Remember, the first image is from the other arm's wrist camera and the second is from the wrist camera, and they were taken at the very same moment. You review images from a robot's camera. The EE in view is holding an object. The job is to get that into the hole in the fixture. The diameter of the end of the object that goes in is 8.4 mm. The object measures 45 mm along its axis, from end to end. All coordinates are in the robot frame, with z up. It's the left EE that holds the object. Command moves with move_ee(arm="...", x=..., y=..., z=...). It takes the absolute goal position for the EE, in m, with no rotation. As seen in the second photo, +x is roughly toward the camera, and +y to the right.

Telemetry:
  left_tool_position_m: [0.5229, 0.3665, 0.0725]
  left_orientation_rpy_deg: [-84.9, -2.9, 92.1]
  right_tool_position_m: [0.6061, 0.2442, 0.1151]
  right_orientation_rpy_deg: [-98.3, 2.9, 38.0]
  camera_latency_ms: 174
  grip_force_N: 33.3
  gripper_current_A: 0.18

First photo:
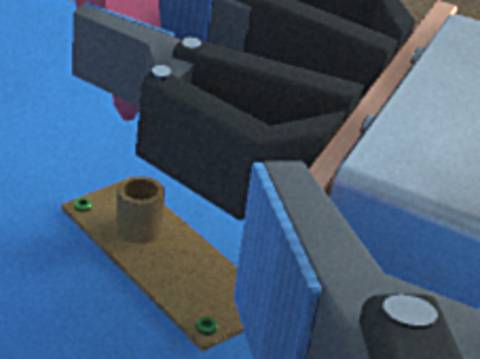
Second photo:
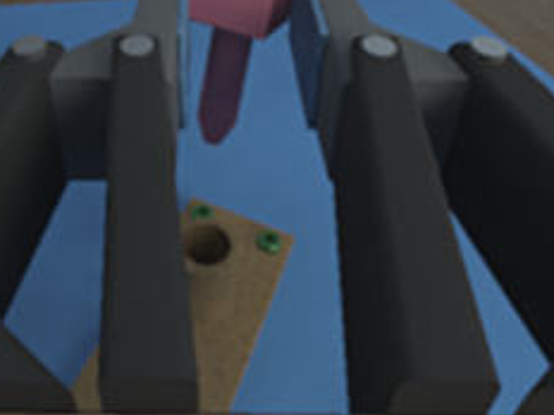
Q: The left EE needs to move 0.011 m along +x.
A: move_ee(arm="left", x=0.5339, y=0.3665, z=0.0725)
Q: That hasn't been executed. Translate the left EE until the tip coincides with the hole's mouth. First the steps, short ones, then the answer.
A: Now at [0.5229, 0.3665, 0.0725]
Move by [0.0048, 0.0003, -0.0251]
x: 0.5229 + 0.0048 = 0.5277
y: 0.3665 + 0.0003 = 0.3668
z: 0.0725 - 0.0251 = 0.0474
Answer: move_ee(arm="left", x=0.5277, y=0.3668, z=0.0474)
